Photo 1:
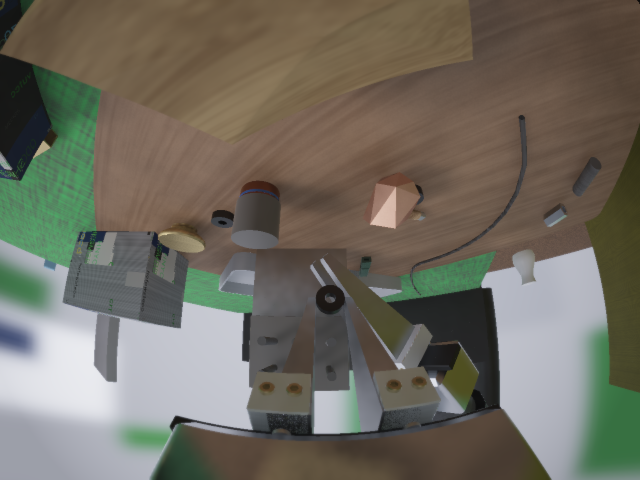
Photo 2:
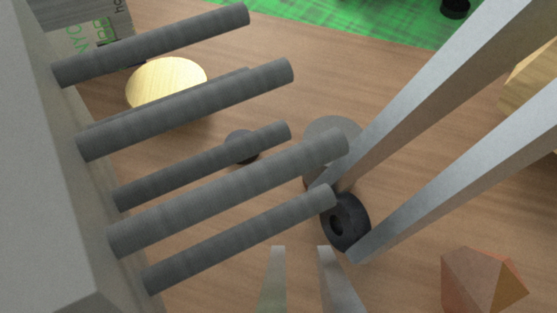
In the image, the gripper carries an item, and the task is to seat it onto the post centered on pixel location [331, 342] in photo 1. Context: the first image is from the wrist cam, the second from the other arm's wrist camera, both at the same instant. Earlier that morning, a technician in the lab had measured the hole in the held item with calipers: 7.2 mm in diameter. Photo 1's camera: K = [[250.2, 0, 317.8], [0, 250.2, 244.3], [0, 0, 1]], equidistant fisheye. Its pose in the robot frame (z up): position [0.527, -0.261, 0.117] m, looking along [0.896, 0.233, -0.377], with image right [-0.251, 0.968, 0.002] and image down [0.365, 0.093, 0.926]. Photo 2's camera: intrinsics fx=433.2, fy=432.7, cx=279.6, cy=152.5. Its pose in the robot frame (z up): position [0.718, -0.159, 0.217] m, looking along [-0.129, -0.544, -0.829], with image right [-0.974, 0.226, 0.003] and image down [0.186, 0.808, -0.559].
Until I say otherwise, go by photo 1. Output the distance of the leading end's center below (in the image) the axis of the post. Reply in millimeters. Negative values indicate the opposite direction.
-27.5
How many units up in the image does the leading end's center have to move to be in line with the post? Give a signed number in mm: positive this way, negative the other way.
-27.5
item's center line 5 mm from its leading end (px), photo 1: (330, 298)
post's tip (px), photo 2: (329, 194)
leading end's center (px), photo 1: (330, 301)
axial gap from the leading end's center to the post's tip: 6.1 mm
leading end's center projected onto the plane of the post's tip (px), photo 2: (319, 233)
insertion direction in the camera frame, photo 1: [0.01, 0.38, 0.93]
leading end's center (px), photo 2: (336, 225)
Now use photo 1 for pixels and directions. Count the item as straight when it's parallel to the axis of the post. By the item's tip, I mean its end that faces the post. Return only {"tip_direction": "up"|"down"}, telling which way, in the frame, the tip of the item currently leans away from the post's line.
{"tip_direction": "down"}
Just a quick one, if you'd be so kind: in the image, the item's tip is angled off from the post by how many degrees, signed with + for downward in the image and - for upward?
+13°
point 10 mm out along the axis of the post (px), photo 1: (332, 342)
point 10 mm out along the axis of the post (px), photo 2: (361, 178)
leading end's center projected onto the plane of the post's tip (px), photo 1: (329, 302)
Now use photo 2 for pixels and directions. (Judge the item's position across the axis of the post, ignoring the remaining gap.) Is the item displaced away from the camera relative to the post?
Yes
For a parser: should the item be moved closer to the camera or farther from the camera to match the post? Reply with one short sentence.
It should be moved closer to the camera.
